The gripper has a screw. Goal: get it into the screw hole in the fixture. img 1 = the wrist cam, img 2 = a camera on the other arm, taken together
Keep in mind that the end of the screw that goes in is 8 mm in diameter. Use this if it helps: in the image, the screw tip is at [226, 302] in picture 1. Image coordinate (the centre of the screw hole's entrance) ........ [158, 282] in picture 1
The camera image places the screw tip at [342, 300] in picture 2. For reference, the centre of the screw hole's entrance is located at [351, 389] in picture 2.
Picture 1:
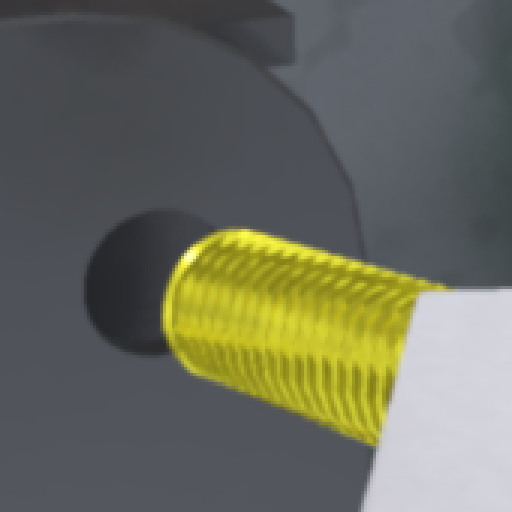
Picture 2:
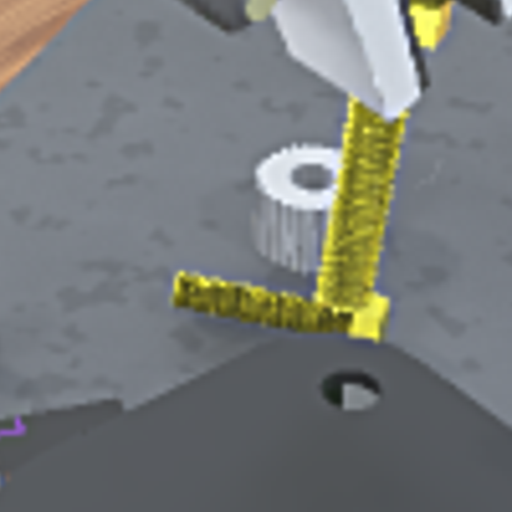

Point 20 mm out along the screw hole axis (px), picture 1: [259, 399]
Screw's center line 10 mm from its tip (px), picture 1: [327, 337]
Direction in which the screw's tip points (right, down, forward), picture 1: [-0.59, 0.01, 0.81]
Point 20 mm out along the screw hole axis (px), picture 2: [359, 276]
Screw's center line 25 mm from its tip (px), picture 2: [374, 130]
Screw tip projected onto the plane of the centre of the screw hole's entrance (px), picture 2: [337, 378]
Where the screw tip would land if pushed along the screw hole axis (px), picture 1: [158, 229]
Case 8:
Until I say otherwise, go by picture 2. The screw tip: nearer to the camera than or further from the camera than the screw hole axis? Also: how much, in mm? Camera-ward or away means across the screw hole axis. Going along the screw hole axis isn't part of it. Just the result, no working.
Further, 2.3 mm
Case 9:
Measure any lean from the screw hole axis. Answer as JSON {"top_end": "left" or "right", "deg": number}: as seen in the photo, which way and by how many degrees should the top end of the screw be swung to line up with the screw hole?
{"top_end": "left", "deg": 6}
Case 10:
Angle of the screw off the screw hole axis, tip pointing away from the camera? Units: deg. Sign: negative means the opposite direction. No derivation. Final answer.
-13
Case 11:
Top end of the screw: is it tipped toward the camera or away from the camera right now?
away
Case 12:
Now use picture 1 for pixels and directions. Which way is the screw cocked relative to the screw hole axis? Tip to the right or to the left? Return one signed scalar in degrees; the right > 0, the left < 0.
-13
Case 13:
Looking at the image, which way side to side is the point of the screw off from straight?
Left
